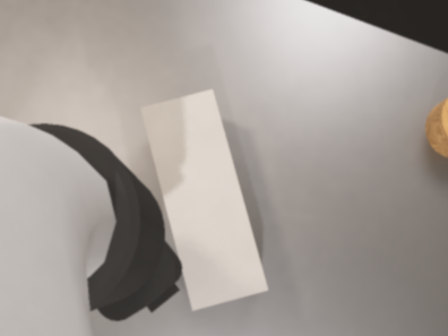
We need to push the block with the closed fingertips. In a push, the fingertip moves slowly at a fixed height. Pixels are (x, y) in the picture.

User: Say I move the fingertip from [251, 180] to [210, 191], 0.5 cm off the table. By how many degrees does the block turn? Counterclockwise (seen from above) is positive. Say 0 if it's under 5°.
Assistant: 20
